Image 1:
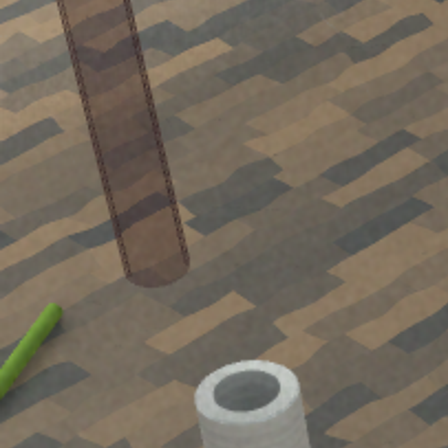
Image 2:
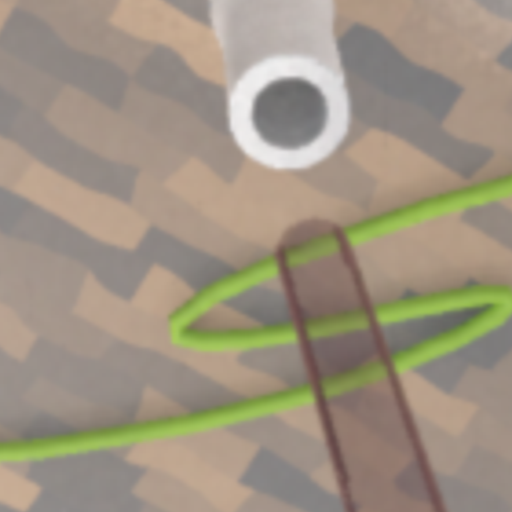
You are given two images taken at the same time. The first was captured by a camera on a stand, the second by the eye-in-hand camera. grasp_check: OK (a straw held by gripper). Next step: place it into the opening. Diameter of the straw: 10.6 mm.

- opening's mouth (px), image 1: [246, 390]
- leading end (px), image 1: [157, 266]
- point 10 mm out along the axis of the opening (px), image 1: [237, 343]
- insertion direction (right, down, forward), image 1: [0.04, 0.76, 0.65]
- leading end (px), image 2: [313, 254]
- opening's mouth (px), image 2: [289, 113]
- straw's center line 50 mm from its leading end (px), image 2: [369, 429]
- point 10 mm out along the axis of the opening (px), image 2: [294, 138]
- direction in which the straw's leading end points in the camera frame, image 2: [-0.11, -0.48, 0.87]
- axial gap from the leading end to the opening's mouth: 25.7 mm
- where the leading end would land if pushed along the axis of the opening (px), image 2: [301, 182]
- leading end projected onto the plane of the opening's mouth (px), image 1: [183, 390]
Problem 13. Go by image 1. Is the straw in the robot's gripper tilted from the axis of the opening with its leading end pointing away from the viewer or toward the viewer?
away
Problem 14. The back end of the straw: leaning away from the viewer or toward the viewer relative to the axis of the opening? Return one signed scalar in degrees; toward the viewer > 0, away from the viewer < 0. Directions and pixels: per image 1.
3
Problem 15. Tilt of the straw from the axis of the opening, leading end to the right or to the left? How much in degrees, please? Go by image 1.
right, 1 degree
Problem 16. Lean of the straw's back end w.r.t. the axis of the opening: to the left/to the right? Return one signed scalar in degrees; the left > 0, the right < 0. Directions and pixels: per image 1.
1
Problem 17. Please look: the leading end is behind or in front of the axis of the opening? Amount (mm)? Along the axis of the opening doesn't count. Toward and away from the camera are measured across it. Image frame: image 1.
behind, 3.2 mm
